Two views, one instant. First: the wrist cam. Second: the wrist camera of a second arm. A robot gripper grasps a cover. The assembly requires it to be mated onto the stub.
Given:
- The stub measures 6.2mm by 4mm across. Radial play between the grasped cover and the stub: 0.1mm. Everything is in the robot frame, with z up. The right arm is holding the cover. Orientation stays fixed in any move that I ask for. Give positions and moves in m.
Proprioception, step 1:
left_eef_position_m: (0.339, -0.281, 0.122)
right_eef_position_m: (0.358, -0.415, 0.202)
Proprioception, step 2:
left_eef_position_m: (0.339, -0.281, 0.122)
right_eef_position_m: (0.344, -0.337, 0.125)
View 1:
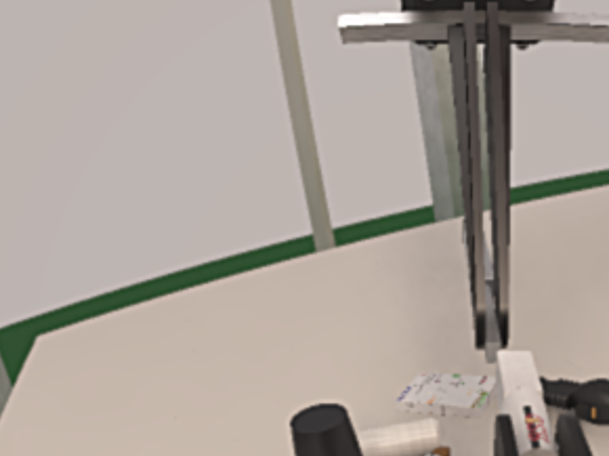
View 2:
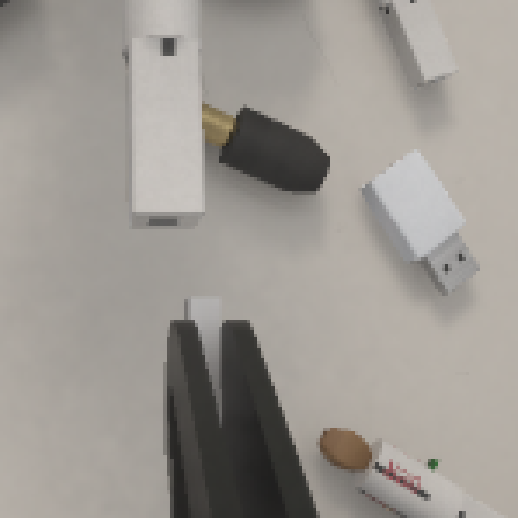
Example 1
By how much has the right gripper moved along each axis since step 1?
(-0.014, 0.078, -0.077)
